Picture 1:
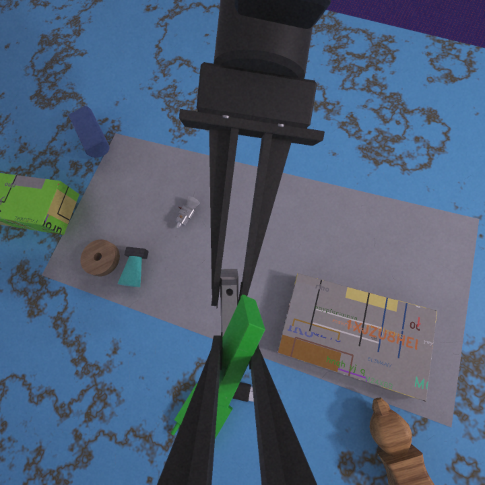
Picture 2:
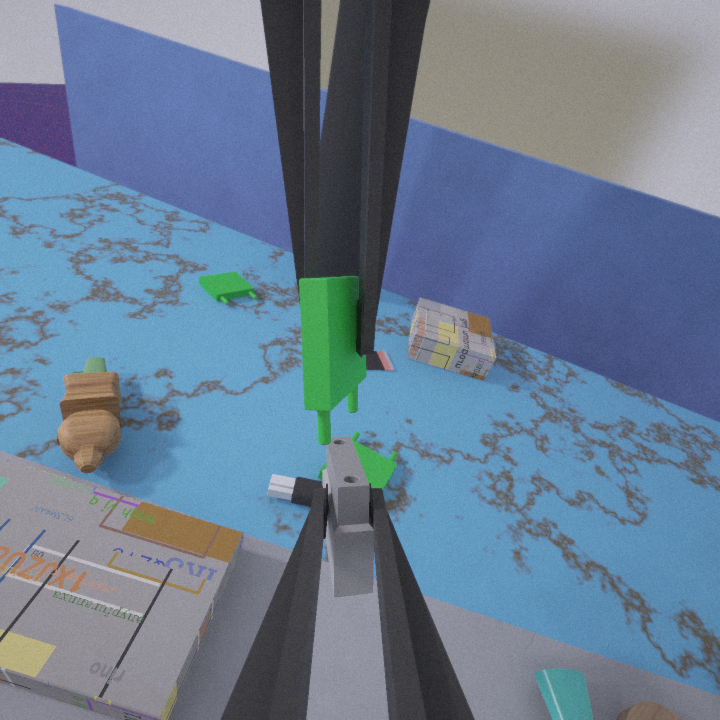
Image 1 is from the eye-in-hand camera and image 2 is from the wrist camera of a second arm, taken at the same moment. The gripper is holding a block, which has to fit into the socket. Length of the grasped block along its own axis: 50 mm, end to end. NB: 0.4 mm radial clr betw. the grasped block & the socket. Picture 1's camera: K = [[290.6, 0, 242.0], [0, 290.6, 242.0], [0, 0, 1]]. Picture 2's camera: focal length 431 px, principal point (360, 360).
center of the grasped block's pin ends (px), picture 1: (233, 319)
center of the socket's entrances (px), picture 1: (229, 315)
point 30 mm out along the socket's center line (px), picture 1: (229, 336)
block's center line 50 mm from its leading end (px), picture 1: (237, 366)
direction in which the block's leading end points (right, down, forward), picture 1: [-0.07, -0.16, 0.98]
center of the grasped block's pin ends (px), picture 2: (340, 426)
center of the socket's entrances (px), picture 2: (345, 458)
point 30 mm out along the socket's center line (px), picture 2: (345, 376)
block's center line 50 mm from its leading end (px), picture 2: (336, 278)
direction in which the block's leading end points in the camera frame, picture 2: [0.01, 0.98, 0.20]
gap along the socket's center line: 13 mm
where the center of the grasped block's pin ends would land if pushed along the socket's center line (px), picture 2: (340, 461)
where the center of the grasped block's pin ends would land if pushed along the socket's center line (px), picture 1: (232, 311)
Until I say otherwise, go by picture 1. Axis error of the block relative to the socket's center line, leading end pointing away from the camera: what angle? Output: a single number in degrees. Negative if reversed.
0
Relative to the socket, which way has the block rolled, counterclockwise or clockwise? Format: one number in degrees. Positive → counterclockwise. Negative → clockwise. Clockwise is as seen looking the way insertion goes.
-25
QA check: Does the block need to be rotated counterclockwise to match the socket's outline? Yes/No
Yes
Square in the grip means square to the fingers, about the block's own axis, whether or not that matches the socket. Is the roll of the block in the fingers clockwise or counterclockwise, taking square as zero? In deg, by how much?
clockwise, 25°
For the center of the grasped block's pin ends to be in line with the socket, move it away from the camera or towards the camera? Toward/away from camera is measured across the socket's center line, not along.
away
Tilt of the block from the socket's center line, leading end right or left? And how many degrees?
left, 2°
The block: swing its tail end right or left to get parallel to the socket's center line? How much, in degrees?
left, 2°
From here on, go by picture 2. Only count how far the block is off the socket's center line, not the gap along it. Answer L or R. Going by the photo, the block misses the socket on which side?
L
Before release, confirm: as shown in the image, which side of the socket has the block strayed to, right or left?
Left
